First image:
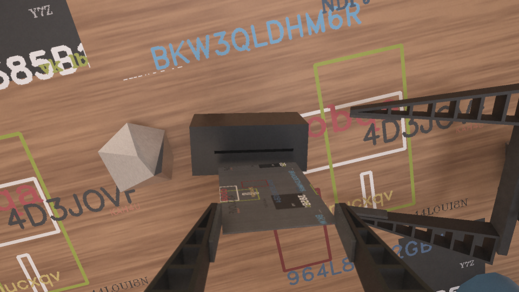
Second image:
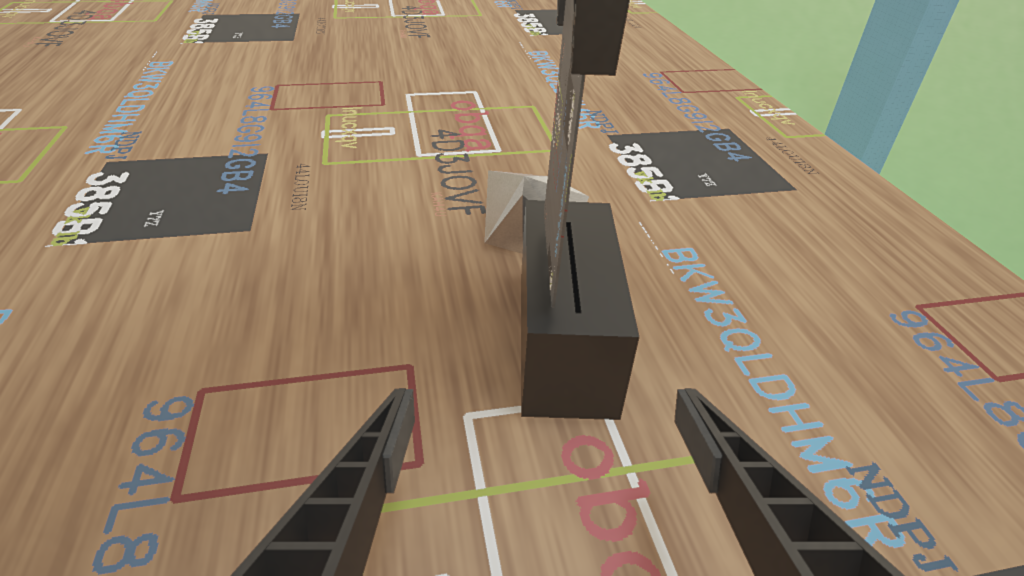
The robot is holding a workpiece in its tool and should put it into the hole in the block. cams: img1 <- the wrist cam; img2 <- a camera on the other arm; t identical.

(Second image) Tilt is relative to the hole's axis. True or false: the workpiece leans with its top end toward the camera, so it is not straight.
True
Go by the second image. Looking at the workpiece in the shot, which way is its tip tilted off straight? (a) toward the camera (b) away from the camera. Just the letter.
b
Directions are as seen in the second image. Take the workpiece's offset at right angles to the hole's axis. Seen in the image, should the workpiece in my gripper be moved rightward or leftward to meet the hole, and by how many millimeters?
Rightward, 8.9 mm
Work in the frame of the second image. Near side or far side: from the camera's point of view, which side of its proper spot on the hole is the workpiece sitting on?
Near side
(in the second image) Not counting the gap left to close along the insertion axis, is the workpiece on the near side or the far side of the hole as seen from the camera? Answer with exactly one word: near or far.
near
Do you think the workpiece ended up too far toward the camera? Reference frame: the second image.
Yes
